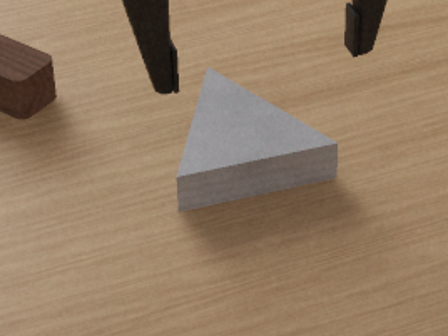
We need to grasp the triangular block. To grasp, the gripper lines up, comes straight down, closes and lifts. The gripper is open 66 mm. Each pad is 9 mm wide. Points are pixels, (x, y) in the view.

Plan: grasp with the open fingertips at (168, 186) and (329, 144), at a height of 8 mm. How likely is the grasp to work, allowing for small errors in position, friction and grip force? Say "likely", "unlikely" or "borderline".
likely
